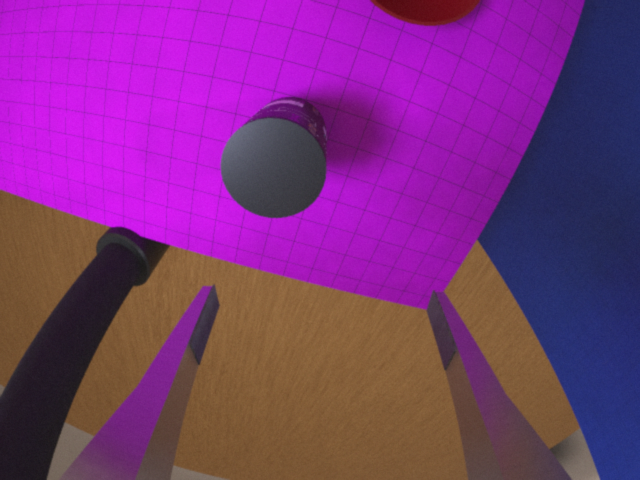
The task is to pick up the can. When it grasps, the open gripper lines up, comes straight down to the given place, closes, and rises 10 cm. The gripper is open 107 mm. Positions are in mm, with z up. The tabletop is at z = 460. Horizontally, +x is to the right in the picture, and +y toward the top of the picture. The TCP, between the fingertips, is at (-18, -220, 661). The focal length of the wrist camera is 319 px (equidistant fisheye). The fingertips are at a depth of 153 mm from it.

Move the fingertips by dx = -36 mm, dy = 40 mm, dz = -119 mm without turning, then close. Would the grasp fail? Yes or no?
No
